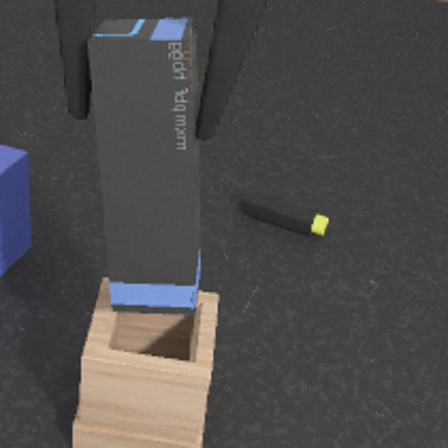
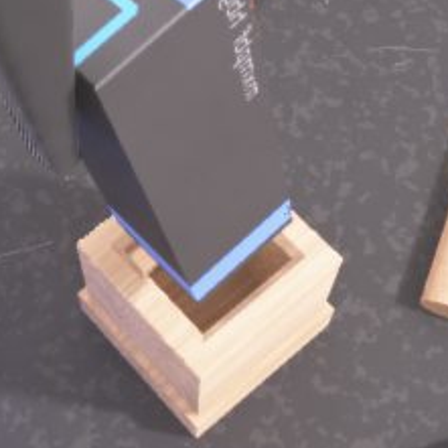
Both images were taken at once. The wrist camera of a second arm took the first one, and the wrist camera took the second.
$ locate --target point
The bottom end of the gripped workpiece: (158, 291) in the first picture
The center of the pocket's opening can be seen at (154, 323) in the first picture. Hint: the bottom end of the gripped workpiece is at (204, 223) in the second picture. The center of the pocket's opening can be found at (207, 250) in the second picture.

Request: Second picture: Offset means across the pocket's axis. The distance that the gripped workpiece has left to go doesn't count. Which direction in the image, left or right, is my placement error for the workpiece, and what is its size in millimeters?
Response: Left, 1.0 mm
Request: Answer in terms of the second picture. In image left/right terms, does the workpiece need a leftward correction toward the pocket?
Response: No
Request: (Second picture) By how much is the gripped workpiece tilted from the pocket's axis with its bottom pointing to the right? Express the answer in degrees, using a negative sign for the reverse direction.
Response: 9.9
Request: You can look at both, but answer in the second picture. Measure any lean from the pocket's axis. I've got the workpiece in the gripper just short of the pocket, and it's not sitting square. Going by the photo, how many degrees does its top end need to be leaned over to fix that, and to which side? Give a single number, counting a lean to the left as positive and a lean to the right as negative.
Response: -9.9°
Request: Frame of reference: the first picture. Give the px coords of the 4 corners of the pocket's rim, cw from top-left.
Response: (120, 292), (196, 303), (190, 357), (108, 344)
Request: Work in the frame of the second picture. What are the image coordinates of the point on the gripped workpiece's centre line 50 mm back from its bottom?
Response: (158, 104)
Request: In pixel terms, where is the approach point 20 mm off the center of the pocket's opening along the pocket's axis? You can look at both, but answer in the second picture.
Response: (209, 213)
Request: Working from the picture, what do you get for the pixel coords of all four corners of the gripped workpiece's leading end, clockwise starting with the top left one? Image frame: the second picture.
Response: (119, 224), (208, 145), (293, 221), (199, 306)
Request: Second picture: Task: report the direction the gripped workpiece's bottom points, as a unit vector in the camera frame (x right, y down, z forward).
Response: [0.27, 0.40, 0.88]
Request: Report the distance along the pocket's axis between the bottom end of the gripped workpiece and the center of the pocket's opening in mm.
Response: 12.8 mm
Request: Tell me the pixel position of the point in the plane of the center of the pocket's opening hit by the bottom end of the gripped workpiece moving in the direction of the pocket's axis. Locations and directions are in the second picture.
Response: (202, 246)
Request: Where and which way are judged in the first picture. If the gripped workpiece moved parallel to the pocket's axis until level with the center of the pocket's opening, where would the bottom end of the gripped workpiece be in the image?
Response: (154, 320)
